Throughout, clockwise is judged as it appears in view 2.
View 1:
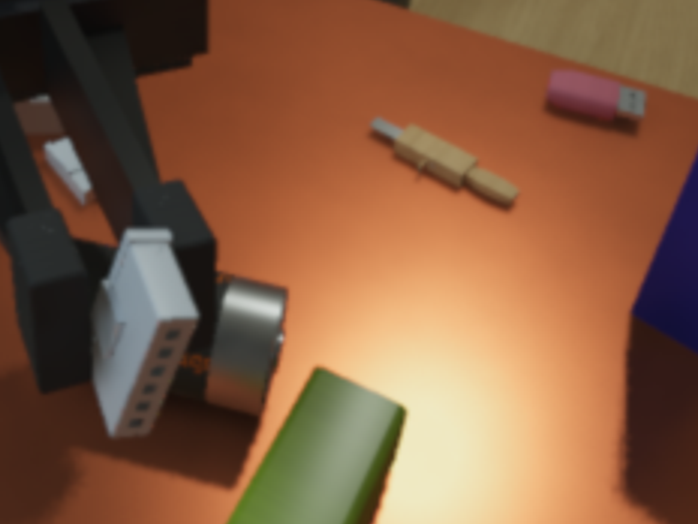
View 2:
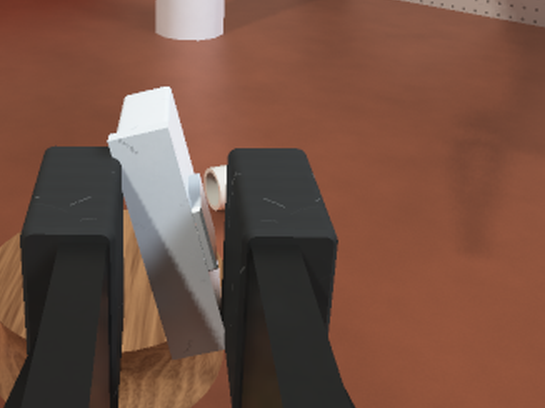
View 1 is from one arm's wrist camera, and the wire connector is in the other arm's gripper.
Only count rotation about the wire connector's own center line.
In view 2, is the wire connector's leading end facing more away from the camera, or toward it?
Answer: away

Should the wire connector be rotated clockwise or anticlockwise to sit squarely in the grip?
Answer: clockwise

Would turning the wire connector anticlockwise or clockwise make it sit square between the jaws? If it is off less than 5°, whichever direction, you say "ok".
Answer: clockwise
